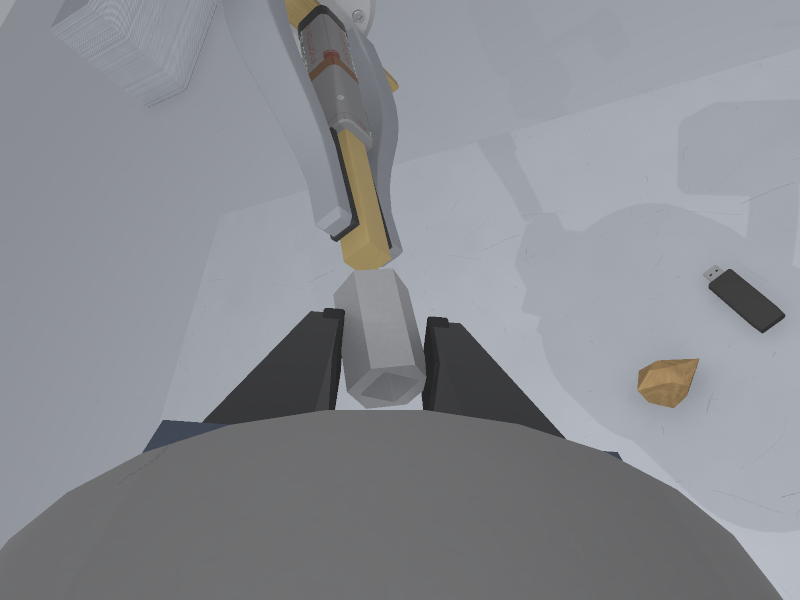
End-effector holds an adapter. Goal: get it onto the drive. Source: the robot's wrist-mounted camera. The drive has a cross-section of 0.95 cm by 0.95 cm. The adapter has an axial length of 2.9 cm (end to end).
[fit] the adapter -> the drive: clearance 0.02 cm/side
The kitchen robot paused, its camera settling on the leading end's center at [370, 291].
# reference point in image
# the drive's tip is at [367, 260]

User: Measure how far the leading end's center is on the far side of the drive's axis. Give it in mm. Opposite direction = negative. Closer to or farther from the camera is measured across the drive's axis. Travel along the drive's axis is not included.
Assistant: -1.1
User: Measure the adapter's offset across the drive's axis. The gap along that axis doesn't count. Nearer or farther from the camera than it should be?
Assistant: nearer
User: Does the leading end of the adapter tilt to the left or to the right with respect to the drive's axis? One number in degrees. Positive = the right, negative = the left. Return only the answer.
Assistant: 0
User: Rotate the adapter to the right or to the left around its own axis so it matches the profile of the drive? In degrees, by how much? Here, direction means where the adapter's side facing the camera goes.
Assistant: right, 15 degrees
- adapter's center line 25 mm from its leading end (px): [387, 373]
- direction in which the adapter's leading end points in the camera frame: [-0.18, -0.76, 0.63]
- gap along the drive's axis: 11.8 mm
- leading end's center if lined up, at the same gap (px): [374, 293]
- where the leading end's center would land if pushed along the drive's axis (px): [364, 257]
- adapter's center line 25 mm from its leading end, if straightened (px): [387, 373]
